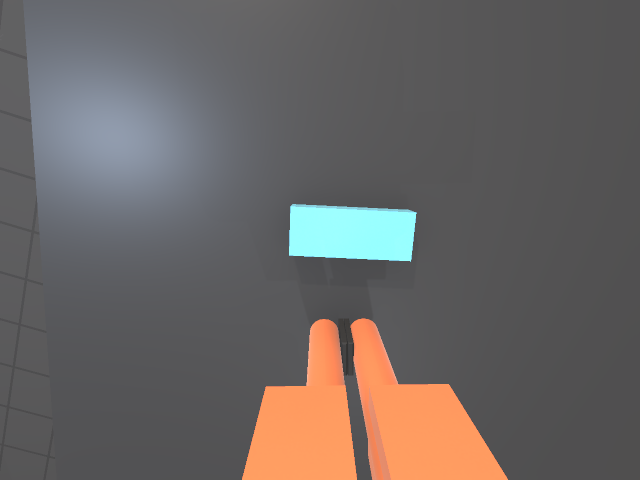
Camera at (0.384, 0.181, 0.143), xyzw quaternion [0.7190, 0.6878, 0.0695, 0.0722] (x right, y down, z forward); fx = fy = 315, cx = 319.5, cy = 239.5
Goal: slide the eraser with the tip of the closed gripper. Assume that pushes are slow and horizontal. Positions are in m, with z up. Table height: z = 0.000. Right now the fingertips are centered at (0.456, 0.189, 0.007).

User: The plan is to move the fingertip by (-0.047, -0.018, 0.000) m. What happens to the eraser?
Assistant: It slides, and turns clockwise by about 30° (seen from above).
